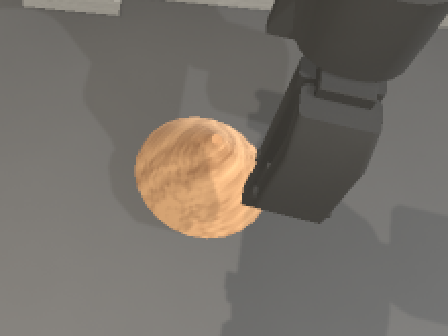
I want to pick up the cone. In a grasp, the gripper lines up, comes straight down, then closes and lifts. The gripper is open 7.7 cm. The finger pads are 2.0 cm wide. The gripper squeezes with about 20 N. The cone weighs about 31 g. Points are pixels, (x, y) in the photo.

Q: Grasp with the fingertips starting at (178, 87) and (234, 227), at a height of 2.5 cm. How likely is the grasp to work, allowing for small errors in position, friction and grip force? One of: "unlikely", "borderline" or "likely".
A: borderline
